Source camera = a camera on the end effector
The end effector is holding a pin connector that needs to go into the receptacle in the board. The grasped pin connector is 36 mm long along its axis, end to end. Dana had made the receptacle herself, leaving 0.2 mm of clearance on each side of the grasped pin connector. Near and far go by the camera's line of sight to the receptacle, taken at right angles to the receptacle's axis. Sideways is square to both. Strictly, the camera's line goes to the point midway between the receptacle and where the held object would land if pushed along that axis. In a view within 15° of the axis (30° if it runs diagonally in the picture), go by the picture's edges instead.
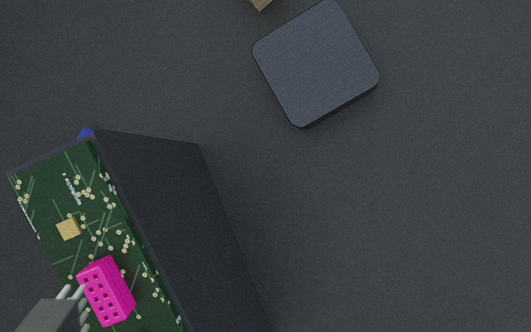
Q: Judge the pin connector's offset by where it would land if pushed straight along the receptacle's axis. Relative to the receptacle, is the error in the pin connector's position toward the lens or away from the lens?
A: Toward the lens
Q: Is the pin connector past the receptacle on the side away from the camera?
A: No
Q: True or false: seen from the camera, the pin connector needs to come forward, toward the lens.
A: False
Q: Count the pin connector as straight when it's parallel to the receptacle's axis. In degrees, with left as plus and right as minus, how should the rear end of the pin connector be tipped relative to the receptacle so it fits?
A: +6°
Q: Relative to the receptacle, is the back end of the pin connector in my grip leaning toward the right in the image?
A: Yes
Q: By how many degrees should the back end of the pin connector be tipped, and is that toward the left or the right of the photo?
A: 6°, toward the left.
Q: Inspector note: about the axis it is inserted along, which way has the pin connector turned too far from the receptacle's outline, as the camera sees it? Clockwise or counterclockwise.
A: clockwise
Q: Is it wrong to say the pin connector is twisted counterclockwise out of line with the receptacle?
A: Yes
